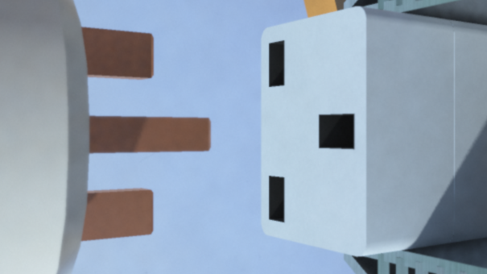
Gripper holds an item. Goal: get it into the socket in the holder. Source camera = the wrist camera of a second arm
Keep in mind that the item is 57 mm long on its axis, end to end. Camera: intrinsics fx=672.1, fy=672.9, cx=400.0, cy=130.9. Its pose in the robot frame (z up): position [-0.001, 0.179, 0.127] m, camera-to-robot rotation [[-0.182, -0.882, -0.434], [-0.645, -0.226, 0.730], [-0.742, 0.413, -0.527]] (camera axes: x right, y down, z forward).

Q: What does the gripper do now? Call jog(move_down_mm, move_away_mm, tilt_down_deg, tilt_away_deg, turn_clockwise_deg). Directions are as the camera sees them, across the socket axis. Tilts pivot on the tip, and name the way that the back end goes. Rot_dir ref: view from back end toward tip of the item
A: jog(-0.4, 0.0, 0, 0, 0)
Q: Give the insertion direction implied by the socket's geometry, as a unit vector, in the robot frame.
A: [-0.42, -0.02, -0.91]
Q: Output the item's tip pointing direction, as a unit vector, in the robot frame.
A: [-0.42, -0.02, -0.91]
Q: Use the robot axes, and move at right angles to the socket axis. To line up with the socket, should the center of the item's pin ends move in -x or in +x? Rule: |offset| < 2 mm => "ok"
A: ok
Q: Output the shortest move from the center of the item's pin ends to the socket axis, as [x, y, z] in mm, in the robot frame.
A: [0.3, 0.1, -0.1]
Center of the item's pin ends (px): (175, 134)
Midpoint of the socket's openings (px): (308, 131)
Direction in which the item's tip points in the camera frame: [0.76, 0.00, 0.64]
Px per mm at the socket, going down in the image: 6.6
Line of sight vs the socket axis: 57.6 deg
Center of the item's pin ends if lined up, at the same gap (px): (175, 131)
